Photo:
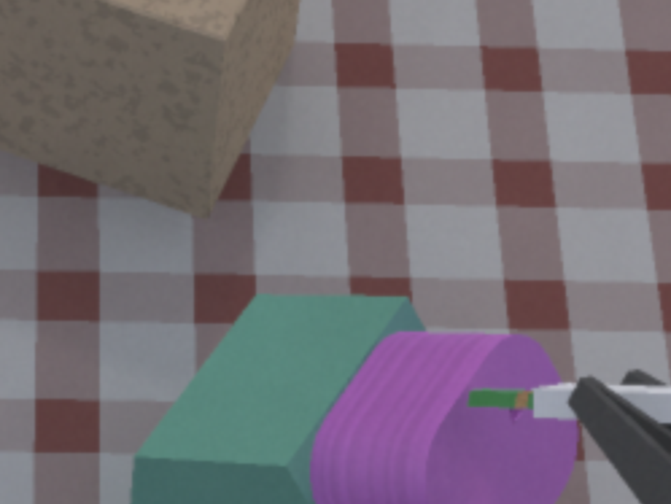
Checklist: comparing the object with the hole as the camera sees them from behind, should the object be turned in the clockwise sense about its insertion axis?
No
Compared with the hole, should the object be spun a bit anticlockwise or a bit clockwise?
anticlockwise
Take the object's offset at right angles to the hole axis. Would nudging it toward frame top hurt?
Yes
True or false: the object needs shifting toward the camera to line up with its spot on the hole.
False
